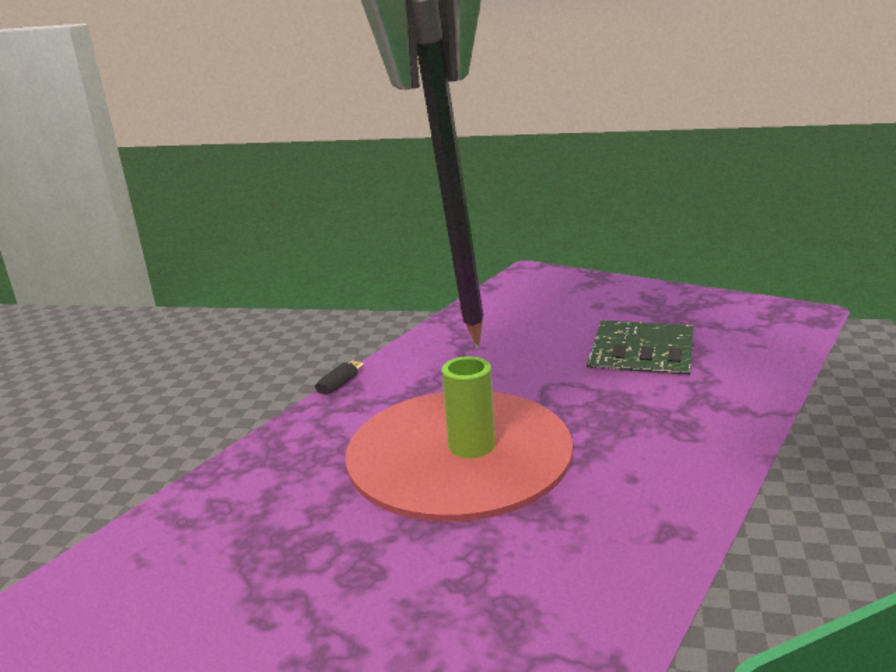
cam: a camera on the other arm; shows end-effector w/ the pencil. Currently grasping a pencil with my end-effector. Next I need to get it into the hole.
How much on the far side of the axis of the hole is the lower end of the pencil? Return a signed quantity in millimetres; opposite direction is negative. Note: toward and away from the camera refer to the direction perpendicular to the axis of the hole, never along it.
0.1
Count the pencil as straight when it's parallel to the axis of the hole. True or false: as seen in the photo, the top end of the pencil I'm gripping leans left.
True
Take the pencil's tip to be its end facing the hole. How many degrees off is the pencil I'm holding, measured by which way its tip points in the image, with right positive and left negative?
4.3°
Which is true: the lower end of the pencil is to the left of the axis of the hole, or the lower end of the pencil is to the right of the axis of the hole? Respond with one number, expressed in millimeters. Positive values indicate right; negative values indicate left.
5.4
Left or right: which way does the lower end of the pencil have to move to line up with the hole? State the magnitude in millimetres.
Left, 5.4 mm
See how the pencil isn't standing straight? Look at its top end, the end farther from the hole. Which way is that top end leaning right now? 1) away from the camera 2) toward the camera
2
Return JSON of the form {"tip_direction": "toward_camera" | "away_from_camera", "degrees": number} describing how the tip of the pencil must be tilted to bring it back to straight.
{"tip_direction": "toward_camera", "degrees": 15.4}
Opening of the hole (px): (466, 367)
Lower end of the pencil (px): (478, 349)
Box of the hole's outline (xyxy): [448, 358, 484, 375]
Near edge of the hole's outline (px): (466, 375)
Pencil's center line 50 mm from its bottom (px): (462, 248)
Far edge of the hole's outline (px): (465, 358)
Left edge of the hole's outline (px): (448, 368)
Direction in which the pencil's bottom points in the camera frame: [0.14, 0.76, 0.64]
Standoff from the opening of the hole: 7.5 mm
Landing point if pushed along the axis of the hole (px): (479, 366)
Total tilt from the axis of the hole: 16.0°
